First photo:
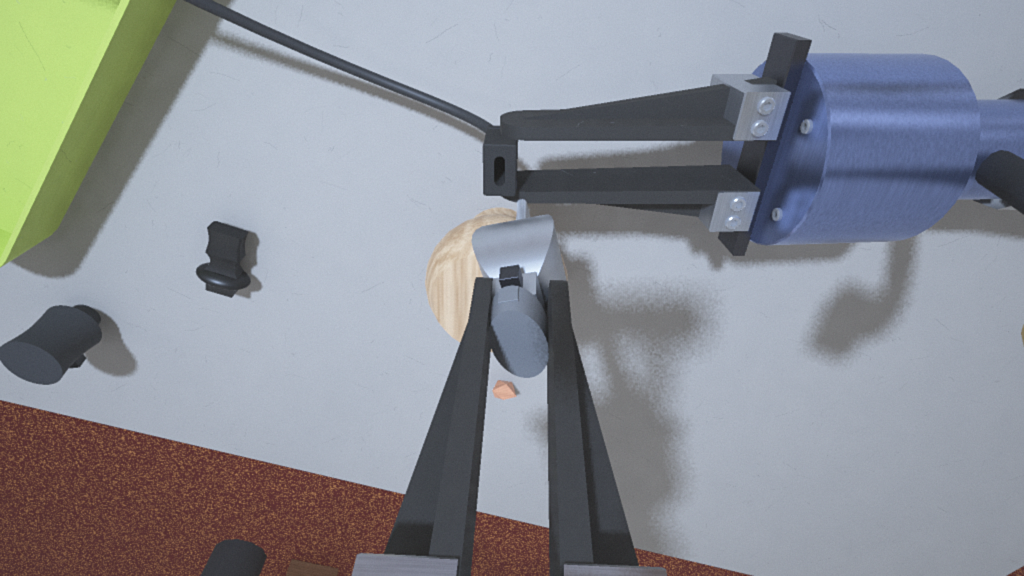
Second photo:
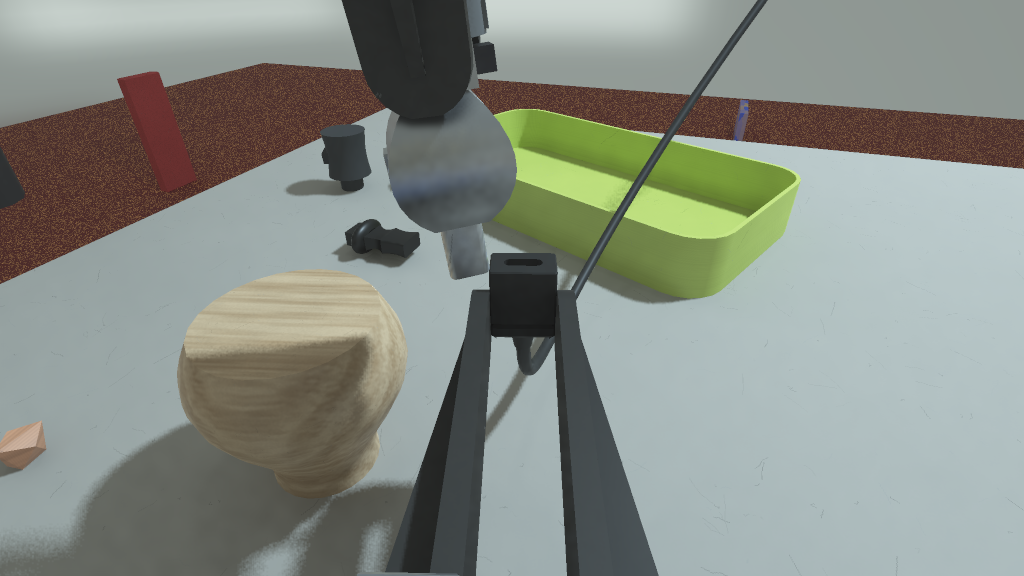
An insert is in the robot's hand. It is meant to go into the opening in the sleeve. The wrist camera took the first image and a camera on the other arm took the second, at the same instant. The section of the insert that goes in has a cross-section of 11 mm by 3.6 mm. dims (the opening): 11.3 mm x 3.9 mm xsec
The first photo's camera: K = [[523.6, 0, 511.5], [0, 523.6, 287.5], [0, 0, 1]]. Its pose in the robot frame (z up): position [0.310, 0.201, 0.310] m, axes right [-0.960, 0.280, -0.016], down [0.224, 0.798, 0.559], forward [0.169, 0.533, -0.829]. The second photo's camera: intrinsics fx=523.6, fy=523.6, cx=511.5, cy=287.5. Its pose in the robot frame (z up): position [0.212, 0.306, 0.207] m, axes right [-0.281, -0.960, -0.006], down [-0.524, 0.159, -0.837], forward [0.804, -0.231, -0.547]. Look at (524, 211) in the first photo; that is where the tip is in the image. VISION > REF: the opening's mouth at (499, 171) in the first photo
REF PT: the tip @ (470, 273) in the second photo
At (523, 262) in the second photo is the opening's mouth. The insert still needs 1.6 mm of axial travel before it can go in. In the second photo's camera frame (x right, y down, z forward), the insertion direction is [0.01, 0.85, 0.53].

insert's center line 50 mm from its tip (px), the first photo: (520, 301)
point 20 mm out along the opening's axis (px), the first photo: (496, 194)
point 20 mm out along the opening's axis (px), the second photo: (523, 197)
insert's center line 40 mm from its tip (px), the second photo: (441, 127)
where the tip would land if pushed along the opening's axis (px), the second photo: (470, 278)
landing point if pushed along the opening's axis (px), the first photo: (524, 209)
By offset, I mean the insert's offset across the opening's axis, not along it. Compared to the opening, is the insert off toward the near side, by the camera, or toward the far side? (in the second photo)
Toward the near side, 8.5 mm.
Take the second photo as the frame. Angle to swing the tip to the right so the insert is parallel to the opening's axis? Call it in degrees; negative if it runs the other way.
-7
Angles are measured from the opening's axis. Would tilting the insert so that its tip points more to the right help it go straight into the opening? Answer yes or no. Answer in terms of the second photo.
no
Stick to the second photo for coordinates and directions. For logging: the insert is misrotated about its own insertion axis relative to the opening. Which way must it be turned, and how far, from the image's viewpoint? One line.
clockwise 14 degrees
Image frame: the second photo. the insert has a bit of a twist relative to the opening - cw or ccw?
ccw
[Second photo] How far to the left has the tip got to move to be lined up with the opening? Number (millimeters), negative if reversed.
-15.0
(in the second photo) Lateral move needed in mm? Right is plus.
15.0 mm
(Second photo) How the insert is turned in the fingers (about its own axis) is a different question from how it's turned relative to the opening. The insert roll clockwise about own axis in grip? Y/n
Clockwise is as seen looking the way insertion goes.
no
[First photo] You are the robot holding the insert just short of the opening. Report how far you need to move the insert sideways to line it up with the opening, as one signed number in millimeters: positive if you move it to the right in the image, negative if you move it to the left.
-10.2 mm
